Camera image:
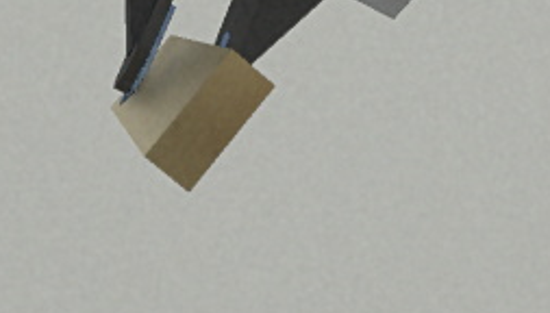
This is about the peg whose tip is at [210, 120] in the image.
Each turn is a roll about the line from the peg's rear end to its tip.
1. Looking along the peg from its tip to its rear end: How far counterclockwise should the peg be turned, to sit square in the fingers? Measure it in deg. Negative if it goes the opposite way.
13

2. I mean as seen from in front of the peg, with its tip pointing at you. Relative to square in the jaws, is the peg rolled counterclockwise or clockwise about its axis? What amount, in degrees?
Clockwise, 13°

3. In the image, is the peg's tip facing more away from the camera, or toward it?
Toward
